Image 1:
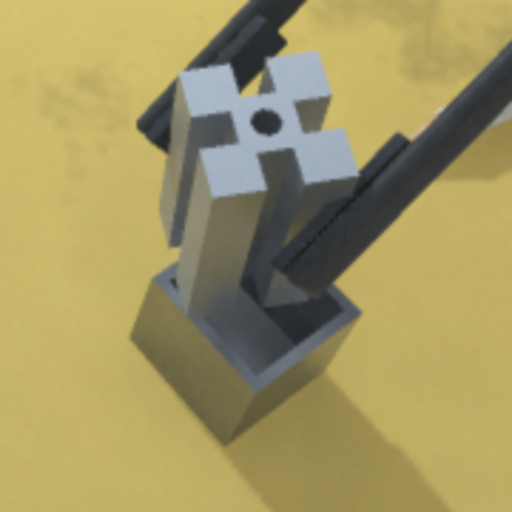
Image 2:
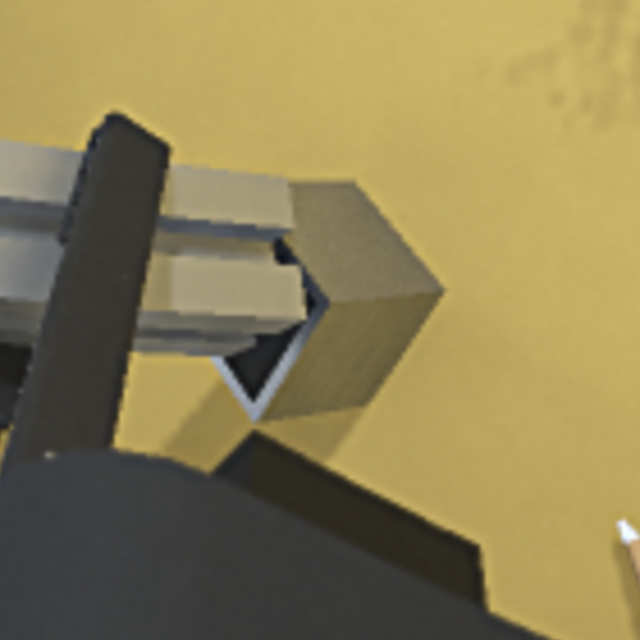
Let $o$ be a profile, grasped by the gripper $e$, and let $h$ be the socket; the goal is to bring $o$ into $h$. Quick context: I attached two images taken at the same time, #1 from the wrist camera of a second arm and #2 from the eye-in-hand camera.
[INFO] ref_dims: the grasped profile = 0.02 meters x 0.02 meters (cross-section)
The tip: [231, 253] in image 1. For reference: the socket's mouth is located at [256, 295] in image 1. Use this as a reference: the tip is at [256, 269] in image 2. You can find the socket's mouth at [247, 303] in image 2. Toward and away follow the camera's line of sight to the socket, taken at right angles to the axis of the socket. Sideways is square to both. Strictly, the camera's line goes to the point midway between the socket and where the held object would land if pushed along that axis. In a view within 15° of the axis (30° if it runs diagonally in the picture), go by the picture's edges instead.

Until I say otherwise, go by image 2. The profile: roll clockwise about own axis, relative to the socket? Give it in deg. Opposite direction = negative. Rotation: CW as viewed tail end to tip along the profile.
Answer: +29
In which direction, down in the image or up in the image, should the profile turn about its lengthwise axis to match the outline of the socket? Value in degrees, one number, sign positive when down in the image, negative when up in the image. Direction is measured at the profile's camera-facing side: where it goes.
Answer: -29
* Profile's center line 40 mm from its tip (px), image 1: [260, 143]
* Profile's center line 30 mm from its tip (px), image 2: [57, 251]
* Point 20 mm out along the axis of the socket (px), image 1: [288, 234]
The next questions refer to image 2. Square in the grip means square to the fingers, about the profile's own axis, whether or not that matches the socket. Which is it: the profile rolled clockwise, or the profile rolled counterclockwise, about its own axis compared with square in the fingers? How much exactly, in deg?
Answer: Clockwise, 26°
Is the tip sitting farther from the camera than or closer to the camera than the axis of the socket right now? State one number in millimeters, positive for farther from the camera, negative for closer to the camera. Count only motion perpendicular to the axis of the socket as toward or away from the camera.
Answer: -6
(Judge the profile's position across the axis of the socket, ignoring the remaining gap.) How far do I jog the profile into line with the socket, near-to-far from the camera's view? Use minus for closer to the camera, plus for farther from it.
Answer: +6 mm
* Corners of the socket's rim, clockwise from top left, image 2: [241, 202], [316, 302], [253, 404], [184, 303]
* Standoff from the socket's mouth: 3 mm
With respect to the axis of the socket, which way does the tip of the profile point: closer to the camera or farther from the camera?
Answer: Closer
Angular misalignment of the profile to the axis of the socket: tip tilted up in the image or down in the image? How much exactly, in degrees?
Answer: Down, 7°
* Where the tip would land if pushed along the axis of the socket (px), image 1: [227, 261]
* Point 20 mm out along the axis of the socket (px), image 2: [130, 312]
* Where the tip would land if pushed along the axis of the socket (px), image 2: [270, 268]
